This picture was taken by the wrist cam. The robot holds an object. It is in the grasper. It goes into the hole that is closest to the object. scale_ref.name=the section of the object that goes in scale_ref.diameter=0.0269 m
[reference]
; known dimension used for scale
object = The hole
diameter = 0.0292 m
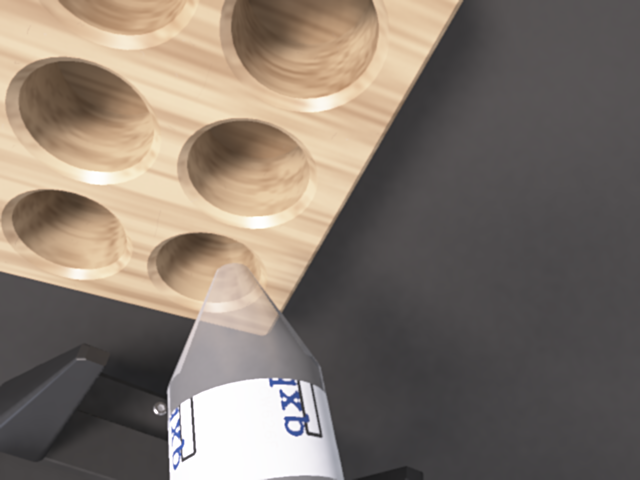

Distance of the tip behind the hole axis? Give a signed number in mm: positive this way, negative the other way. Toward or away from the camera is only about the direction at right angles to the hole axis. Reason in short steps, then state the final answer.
Tip at [232, 273], hole at [247, 177]
Gap along the axis ≈ 30.1 mm
Pushed straight in, it lands at [247, 178]
Its miss has a component of 0.5 px away from the viewer
Scale that way ≈ 3.27 px/mm
Offset = 0.5 / 3.27 = 0.2 mm
Answer: 0.2
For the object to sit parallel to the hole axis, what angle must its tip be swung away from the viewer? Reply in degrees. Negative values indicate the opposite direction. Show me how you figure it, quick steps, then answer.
If it were straight, the object would be seen about 49° from end-on
It's seen about 55° from end-on
Its rear end leans 55 - 49 = 6° away from the viewer, so its tip points toward the viewer
Answer: 6
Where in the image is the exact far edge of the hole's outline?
[240, 221]
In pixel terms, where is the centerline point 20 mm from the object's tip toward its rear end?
[243, 363]
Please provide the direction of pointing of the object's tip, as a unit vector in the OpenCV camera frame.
[-0.19, -0.78, 0.60]
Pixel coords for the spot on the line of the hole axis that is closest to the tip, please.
[232, 272]
